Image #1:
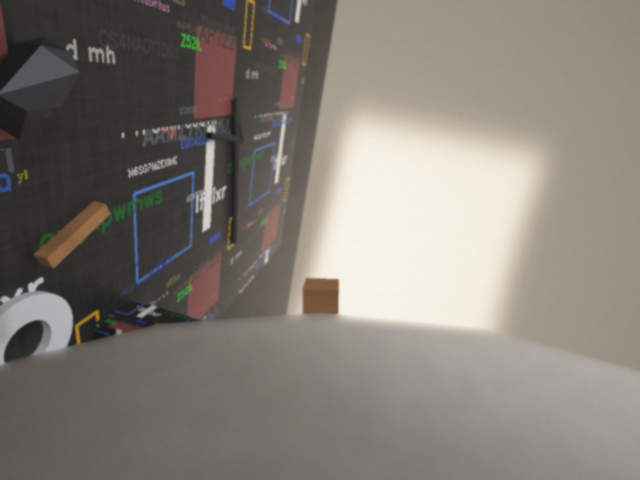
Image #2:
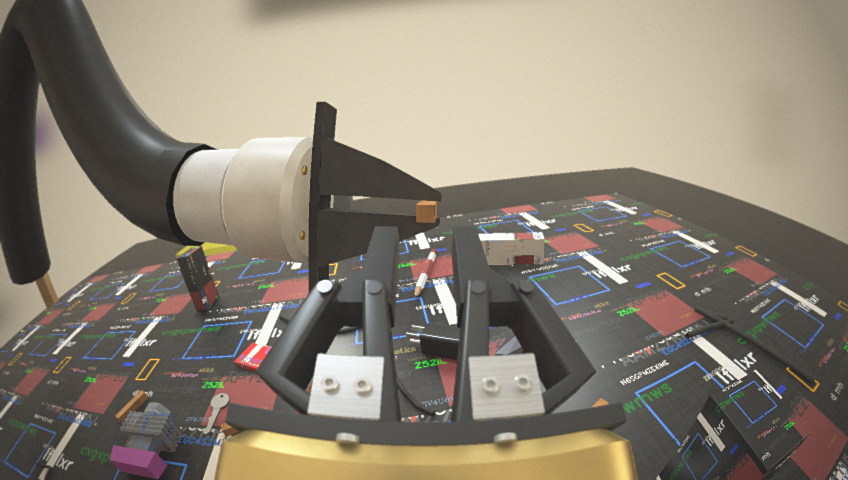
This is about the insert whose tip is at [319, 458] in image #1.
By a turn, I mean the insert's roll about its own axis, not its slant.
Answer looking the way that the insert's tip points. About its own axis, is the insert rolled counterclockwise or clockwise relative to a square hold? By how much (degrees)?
Clockwise, 3.3°

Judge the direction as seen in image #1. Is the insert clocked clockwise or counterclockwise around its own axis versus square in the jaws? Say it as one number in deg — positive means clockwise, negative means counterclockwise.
3.3
